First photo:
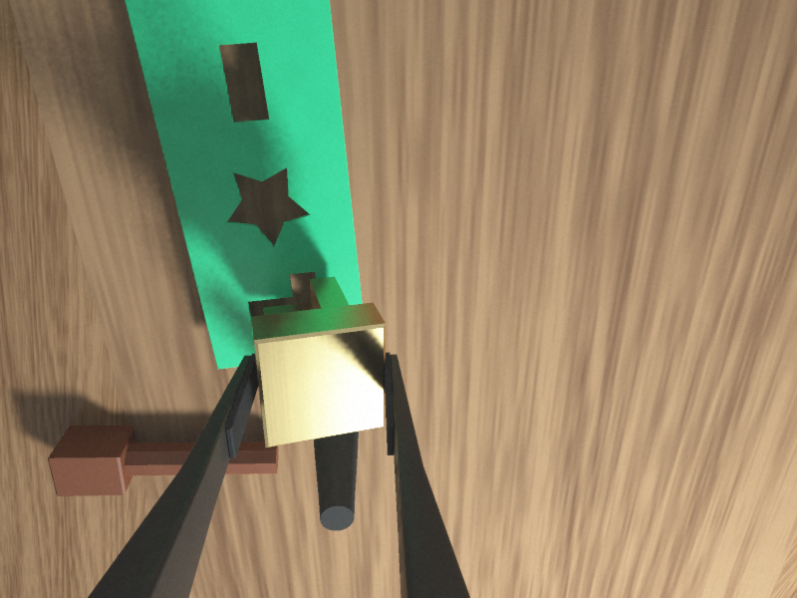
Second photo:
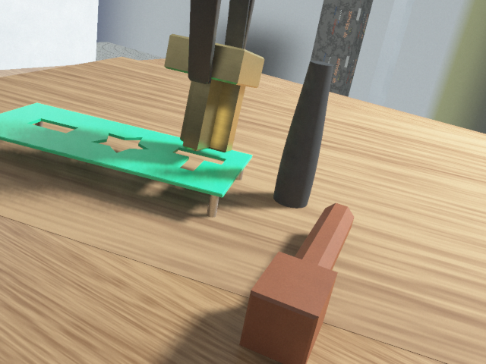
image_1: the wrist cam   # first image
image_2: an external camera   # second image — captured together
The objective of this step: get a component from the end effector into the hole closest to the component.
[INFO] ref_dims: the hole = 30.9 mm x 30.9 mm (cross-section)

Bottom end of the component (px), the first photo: (300, 311)
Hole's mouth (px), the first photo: (284, 307)
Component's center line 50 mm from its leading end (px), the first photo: (320, 373)
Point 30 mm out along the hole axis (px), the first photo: (278, 341)
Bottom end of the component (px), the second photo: (199, 147)
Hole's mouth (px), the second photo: (194, 160)
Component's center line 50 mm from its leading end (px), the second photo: (216, 63)
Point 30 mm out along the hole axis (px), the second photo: (201, 111)
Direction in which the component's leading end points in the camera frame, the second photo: [-0.22, 0.95, 0.21]
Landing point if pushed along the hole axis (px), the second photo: (198, 157)
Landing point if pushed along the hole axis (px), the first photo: (300, 305)
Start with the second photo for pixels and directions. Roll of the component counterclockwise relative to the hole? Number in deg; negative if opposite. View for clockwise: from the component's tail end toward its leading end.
-5
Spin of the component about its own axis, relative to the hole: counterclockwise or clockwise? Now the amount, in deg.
Clockwise, 5°
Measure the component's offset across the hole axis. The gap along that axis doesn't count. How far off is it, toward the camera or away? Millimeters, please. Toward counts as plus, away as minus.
-7 mm
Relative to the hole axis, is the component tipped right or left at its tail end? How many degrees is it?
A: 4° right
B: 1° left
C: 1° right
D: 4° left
A
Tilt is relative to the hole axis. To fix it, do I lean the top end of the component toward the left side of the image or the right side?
Left side
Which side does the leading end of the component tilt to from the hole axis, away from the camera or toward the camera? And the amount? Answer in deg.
Toward, 10°
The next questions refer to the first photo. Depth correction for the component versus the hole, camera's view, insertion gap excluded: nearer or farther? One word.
farther
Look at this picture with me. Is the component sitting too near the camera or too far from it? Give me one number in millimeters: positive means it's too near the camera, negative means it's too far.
+2 mm
